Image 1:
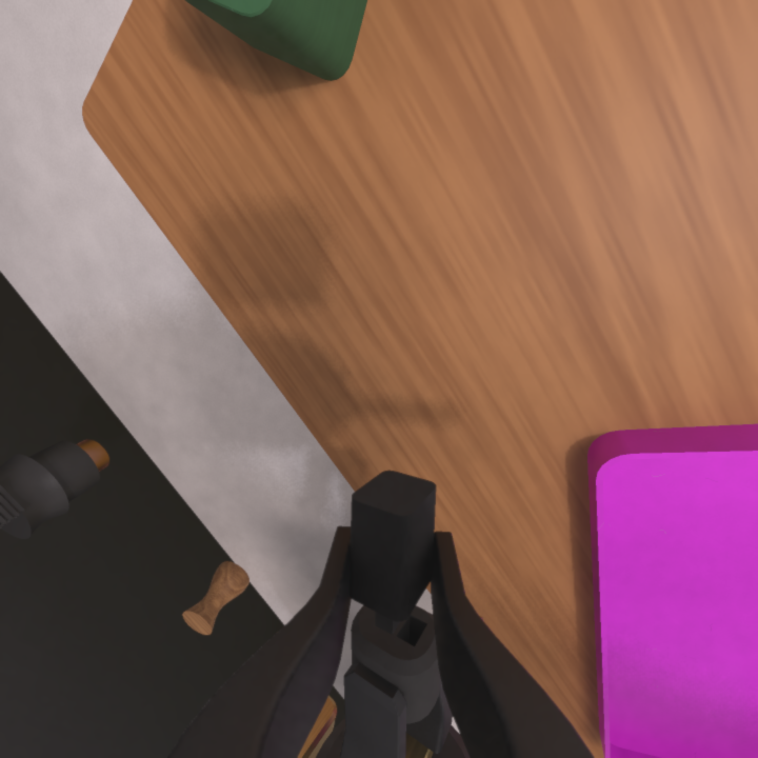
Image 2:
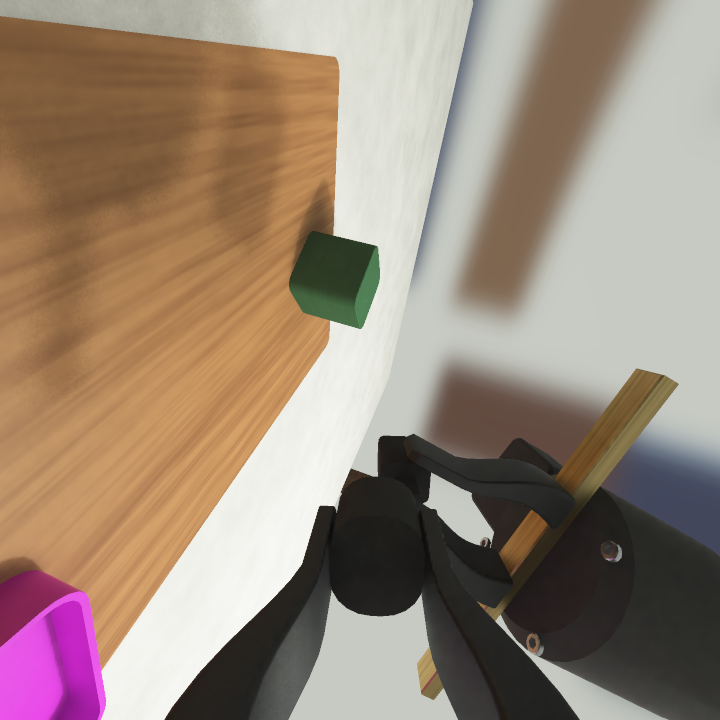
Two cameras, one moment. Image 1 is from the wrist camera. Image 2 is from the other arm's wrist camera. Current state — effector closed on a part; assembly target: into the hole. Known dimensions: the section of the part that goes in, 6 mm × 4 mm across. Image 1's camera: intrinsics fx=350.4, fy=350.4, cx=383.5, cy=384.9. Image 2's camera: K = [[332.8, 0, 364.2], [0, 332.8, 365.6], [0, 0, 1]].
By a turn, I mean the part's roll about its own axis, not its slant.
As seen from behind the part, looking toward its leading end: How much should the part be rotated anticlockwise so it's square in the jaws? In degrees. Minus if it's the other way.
+28

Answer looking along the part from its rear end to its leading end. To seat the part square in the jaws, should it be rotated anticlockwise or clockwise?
Anticlockwise
